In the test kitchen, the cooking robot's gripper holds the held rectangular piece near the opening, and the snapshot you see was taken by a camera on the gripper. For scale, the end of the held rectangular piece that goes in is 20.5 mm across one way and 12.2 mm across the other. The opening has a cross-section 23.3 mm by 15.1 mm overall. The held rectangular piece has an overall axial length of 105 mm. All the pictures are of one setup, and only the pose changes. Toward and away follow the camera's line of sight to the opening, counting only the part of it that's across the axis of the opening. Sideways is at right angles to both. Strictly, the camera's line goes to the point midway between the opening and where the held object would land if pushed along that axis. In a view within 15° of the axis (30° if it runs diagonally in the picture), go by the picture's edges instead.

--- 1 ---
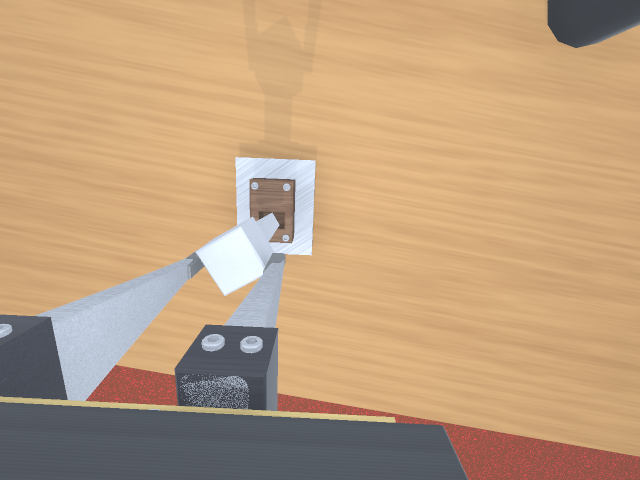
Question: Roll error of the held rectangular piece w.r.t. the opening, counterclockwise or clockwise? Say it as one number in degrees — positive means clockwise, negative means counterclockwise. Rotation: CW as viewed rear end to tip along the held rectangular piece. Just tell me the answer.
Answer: -31
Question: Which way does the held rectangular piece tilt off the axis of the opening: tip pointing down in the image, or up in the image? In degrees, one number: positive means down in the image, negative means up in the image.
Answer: 0
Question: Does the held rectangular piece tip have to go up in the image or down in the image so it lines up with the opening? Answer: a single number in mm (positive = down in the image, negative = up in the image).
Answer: +0.3

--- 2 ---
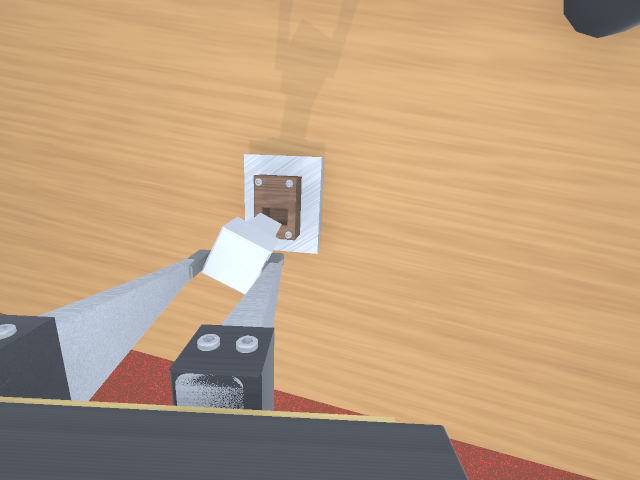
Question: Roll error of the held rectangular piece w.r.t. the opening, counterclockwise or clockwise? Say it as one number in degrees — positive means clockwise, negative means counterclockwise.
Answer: +27
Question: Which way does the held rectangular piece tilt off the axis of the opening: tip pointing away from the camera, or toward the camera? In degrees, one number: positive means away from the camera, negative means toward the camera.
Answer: +6
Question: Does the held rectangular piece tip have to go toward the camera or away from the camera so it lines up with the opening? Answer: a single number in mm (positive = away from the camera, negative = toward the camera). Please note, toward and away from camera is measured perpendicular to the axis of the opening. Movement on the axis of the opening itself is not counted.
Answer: -1.7

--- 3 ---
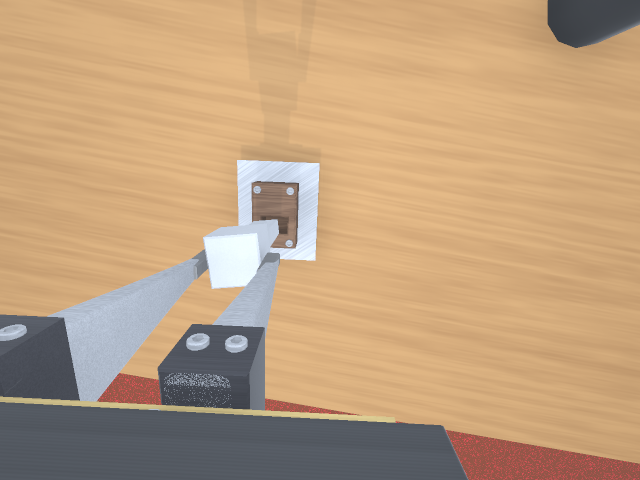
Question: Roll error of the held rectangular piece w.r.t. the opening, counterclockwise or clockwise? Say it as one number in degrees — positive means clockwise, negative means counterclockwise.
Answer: -7
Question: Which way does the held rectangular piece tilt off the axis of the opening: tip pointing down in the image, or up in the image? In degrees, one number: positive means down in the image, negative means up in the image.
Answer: +2
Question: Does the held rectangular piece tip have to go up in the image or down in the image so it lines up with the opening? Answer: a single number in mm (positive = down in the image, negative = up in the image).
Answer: +0.4
